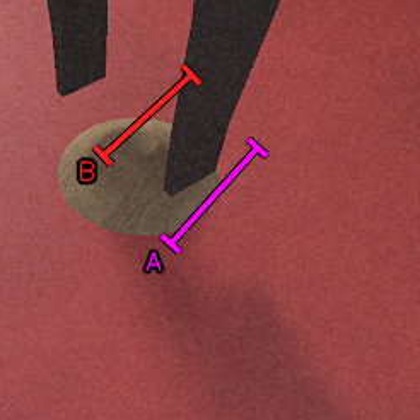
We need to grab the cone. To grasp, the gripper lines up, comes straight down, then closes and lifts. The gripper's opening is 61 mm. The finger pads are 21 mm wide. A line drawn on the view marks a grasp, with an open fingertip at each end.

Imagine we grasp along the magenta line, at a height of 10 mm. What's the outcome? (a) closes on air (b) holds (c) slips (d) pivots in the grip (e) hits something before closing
a
